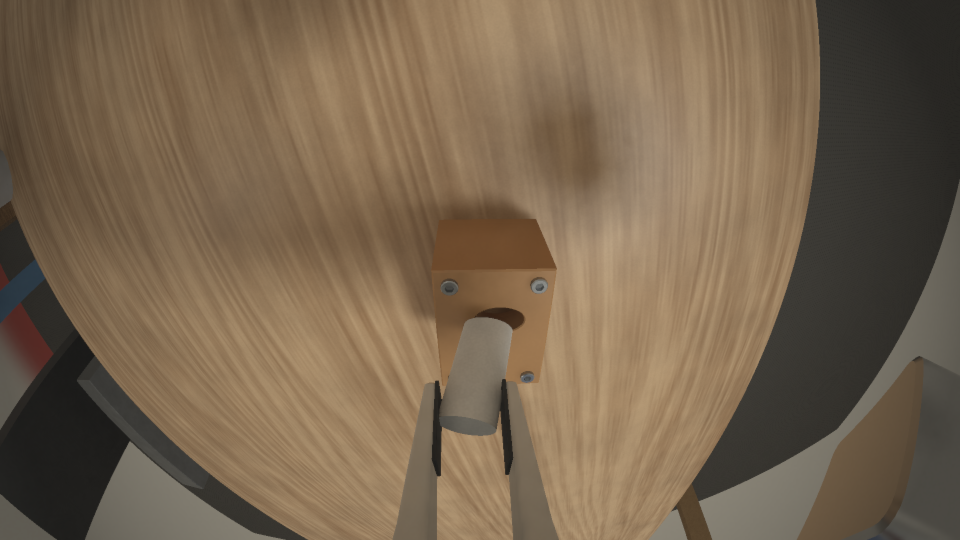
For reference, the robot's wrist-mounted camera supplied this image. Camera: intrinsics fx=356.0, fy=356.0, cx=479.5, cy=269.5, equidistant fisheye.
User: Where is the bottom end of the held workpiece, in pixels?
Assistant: [488, 328]
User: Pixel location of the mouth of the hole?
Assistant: [499, 320]
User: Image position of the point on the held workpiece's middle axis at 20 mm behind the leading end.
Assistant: [477, 376]
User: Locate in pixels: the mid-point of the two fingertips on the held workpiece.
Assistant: [470, 392]
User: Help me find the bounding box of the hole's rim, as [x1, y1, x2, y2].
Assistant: [474, 308, 524, 332]
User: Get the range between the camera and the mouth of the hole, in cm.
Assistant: 12.2 cm
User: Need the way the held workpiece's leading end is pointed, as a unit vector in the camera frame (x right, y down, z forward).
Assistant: [0.17, -0.59, 0.79]
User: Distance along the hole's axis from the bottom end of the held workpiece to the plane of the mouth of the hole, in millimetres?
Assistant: 3.9 mm
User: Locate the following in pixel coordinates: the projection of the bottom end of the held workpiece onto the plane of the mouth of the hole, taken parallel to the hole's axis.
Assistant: [487, 321]
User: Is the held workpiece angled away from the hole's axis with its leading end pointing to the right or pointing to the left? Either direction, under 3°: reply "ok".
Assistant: right
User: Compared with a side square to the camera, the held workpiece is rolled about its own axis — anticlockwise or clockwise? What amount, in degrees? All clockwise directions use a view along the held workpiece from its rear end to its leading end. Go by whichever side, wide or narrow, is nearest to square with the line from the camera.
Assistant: 8° anticlockwise
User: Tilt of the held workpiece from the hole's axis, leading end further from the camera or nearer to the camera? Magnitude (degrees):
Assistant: 4° nearer
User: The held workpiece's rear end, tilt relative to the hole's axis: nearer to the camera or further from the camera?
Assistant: further
